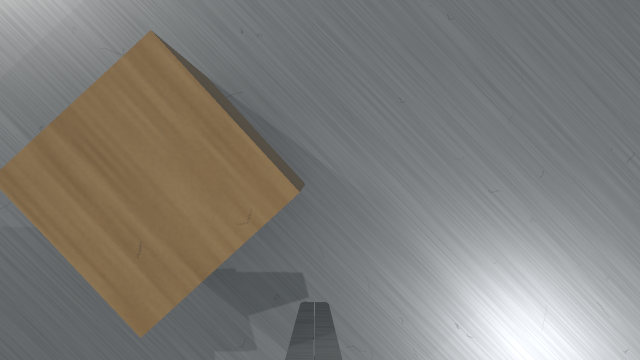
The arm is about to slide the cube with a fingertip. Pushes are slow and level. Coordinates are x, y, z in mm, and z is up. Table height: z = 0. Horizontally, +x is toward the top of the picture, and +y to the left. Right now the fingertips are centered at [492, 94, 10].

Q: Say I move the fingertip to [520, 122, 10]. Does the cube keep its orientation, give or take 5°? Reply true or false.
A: true
